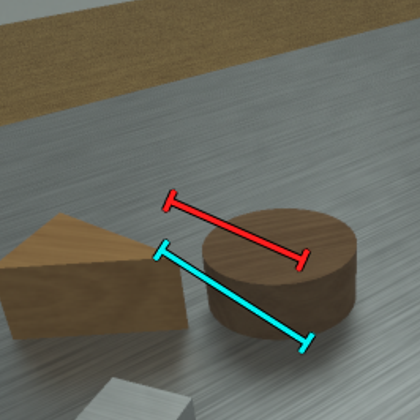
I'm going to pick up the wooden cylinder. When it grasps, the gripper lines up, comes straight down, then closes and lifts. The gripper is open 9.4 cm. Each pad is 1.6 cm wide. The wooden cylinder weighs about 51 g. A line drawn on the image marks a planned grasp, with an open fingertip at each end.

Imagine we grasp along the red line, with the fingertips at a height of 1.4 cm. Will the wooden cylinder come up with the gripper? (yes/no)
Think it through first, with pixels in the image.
Open fingertips: (169, 200) and (302, 260)
Way in: a finger hits the wooden cylinder at (314, 230).
Answer: no
